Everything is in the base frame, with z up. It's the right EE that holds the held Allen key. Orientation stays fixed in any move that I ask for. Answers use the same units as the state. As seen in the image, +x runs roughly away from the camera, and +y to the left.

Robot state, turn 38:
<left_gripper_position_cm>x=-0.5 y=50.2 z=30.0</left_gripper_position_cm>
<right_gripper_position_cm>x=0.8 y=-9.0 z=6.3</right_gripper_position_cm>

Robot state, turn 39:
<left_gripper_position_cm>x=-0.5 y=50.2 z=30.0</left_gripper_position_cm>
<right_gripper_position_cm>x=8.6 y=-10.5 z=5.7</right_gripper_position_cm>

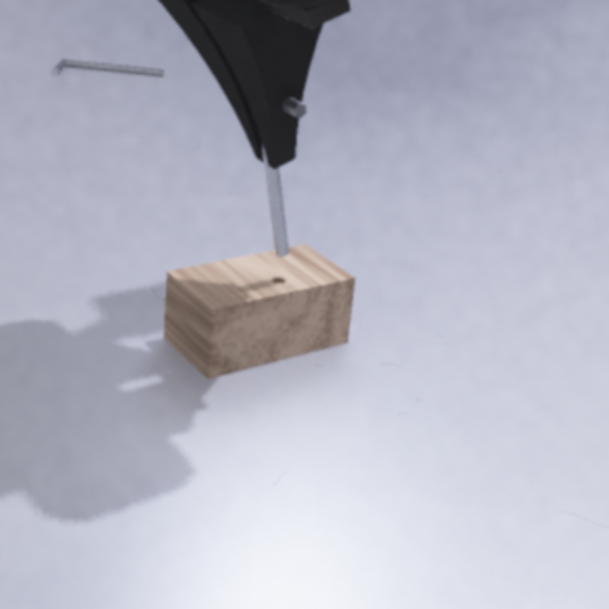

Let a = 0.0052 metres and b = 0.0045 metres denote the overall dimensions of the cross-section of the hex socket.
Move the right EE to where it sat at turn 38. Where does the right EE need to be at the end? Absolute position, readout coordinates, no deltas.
x=0.8 y=-9.0 z=6.3
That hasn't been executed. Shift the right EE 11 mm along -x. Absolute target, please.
x=7.5 y=-10.5 z=5.7
